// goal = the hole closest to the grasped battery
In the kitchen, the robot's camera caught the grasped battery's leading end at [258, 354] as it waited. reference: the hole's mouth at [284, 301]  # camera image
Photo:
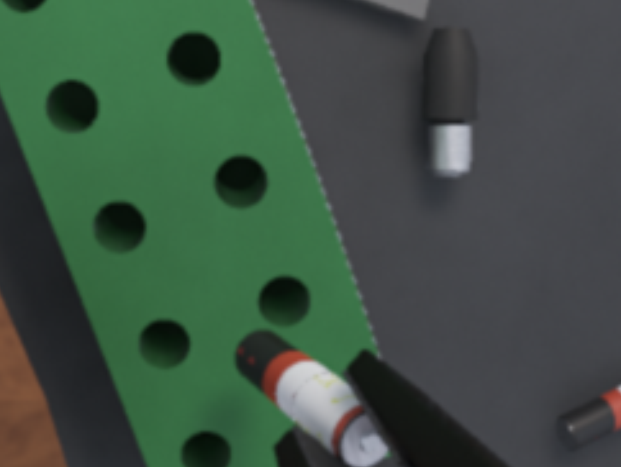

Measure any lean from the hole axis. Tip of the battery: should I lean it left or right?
Right.
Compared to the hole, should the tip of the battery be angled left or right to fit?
Right.
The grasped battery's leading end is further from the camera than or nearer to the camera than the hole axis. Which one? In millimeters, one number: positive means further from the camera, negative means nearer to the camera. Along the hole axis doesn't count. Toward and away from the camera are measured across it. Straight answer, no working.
5.5
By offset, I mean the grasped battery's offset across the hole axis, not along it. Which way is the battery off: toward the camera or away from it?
Away from the camera, 5.5 mm.
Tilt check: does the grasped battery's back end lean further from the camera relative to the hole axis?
Yes
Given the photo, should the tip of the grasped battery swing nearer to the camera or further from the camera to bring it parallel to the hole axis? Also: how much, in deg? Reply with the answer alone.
Further, 7°
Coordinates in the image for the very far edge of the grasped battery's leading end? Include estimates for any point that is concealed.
[261, 377]
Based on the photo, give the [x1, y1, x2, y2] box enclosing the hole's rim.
[258, 275, 310, 327]
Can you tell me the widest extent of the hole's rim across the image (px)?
53 px
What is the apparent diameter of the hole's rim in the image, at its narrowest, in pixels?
51 px
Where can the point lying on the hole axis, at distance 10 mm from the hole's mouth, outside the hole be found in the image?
[287, 314]
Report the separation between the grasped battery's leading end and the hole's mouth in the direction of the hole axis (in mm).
14.2 mm
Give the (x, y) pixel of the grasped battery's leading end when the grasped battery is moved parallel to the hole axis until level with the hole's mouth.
[255, 333]
